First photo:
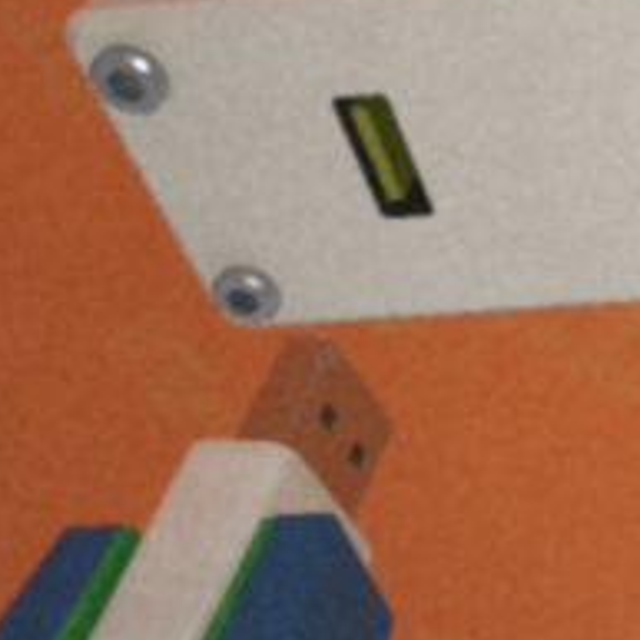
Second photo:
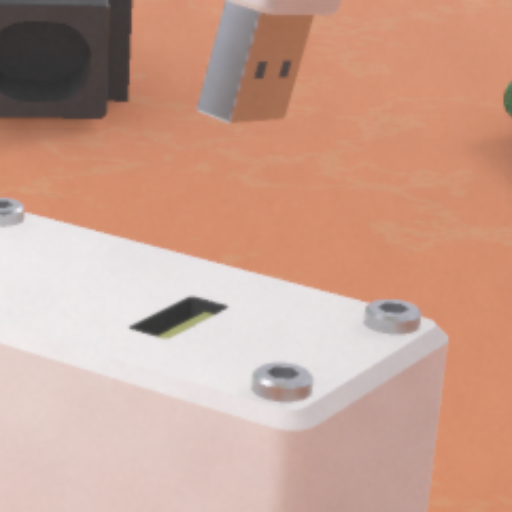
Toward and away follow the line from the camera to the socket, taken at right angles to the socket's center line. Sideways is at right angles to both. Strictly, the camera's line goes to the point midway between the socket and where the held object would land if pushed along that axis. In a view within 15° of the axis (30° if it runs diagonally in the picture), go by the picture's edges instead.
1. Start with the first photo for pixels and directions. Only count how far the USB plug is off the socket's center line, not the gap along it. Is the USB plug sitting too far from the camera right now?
Yes
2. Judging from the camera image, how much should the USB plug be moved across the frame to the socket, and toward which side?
5 mm toward the left
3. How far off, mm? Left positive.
-5 mm
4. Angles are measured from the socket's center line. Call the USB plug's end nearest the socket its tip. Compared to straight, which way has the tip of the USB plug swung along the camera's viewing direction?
Toward the camera
